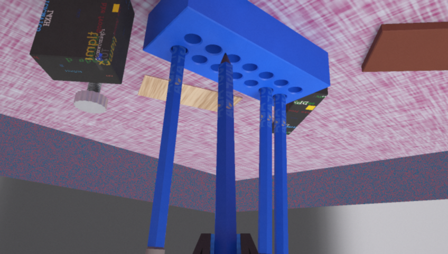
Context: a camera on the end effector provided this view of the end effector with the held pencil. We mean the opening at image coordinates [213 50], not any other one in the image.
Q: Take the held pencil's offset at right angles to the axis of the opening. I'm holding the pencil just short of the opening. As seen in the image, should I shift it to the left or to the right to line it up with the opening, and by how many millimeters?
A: To the left, 6.9 mm
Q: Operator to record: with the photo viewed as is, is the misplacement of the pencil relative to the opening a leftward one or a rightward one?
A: Rightward
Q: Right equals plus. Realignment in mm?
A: -6.9 mm
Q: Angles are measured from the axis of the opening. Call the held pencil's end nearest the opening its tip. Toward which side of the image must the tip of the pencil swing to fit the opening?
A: Right
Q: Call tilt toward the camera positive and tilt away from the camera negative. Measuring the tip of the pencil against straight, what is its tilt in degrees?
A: -20°
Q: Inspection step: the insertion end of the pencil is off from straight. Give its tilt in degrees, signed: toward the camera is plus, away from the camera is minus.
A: -20°
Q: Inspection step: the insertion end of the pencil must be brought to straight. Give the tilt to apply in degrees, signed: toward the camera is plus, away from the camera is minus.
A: 20°
